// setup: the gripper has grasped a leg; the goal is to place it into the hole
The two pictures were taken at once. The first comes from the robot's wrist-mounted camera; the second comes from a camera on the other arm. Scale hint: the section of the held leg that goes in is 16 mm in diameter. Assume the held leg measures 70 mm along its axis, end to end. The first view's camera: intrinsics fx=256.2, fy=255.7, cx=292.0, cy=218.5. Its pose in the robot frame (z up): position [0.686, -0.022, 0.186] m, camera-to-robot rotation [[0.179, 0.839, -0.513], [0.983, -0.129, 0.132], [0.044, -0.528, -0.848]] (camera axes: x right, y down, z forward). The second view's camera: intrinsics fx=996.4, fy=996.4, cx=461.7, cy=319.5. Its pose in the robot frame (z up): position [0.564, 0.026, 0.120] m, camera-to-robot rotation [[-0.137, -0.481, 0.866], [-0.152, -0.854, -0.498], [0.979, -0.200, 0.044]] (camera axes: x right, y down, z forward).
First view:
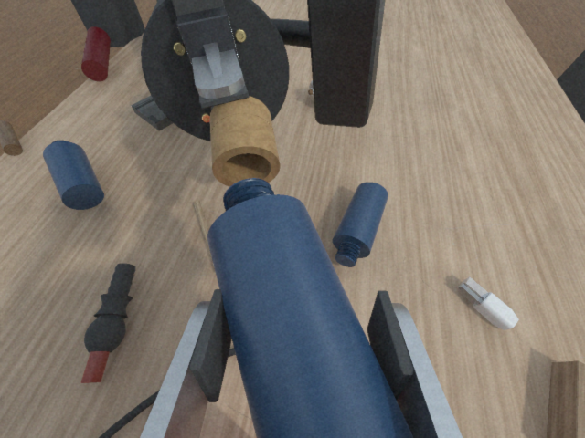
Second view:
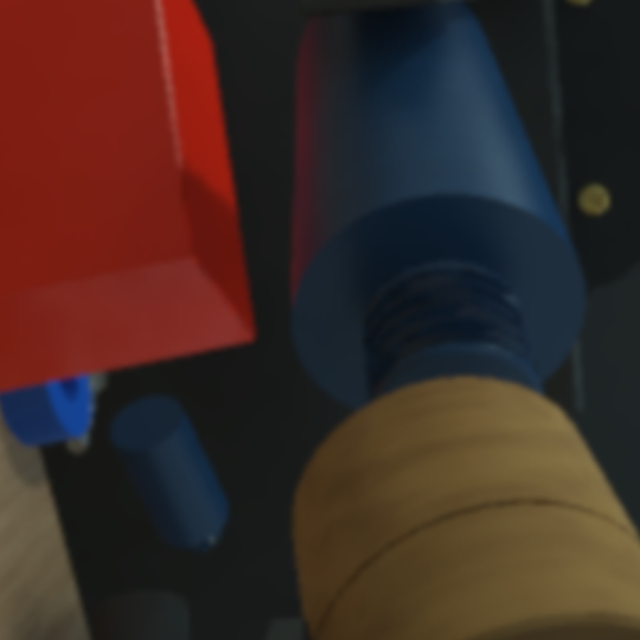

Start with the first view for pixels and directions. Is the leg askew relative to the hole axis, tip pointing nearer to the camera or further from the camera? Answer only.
further
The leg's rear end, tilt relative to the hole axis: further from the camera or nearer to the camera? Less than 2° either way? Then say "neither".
nearer
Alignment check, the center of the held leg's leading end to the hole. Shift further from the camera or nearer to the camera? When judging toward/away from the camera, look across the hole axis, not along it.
further
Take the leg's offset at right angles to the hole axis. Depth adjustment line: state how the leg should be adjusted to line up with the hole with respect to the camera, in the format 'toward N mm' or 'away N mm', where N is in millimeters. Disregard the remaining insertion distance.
away 3.8 mm
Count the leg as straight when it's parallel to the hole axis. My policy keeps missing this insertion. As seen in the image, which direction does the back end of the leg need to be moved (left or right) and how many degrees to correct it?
Left, 10 degrees
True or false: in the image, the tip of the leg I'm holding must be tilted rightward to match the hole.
True
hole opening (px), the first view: [247, 169]
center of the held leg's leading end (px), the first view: [247, 194]
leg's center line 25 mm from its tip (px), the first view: [272, 264]
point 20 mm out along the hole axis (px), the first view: [253, 220]
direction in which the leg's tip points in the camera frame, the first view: [-0.35, -0.79, 0.50]
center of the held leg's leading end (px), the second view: [458, 414]
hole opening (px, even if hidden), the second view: [446, 508]
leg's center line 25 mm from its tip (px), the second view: [428, 250]
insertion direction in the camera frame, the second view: [0.22, 0.46, -0.86]
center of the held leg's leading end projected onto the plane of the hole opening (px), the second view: [494, 502]
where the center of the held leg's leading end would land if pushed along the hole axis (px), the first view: [243, 163]
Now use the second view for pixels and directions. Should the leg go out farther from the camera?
No
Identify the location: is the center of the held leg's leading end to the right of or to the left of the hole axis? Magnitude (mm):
3.7 mm right
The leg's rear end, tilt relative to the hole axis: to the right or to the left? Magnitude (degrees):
8° right
